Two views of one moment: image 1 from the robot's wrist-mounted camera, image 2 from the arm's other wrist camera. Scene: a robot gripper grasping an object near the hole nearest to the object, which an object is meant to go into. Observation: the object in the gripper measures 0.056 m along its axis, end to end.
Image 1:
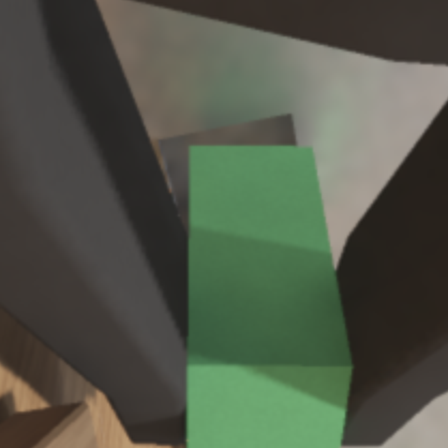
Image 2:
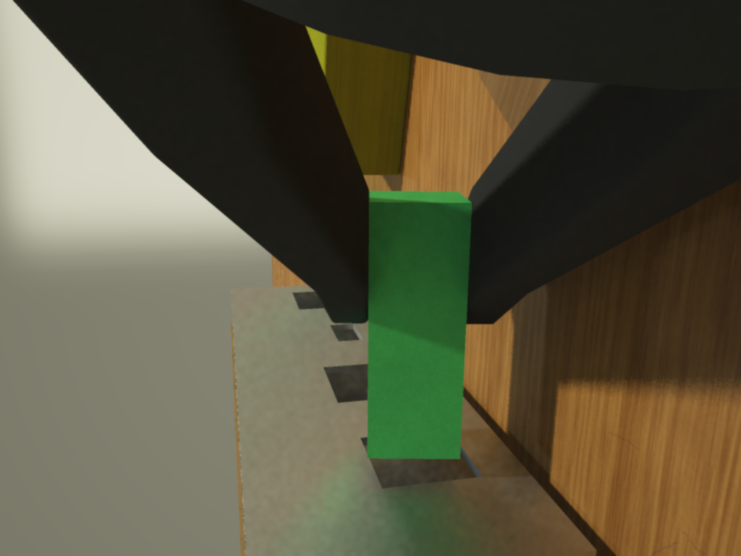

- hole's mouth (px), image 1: (236, 185)
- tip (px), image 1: (248, 199)
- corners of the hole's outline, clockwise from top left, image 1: (157, 139), (291, 113), (310, 227), (187, 250)
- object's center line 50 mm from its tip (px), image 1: (263, 392)
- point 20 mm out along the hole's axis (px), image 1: (240, 248)
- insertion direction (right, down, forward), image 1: [0.00, -0.66, 0.75]
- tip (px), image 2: (410, 436)
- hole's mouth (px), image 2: (418, 456)
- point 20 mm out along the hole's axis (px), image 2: (420, 377)
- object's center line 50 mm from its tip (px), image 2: (416, 226)
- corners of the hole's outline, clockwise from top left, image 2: (360, 437), (448, 428), (482, 476), (382, 488)
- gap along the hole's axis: 5 mm
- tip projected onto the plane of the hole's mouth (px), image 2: (410, 456)
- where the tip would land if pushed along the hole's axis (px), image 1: (247, 183)

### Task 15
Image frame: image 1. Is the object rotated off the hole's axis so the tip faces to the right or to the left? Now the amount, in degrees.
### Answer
0.0 deg

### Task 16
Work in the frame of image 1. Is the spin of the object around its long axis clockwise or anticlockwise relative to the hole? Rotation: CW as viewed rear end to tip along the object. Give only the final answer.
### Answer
clockwise

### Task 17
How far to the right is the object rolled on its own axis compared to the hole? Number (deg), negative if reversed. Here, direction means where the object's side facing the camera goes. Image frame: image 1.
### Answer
12.8
